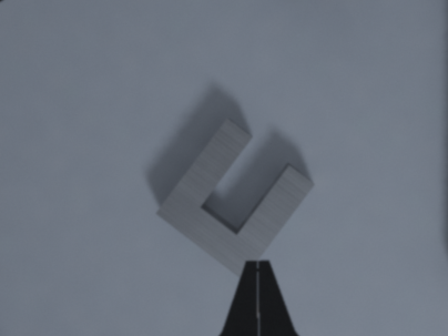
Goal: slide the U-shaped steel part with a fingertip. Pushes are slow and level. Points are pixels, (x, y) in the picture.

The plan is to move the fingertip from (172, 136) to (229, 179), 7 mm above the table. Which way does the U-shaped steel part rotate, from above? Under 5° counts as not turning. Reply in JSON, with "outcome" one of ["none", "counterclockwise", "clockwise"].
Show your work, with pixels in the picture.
In the picture, it goes mostly right.
The center of mass is at (231, 202).
The push's line passes above the center of mass.
Pushing right, above the center of mass, turns it clockwise.
Answer: {"outcome": "clockwise"}
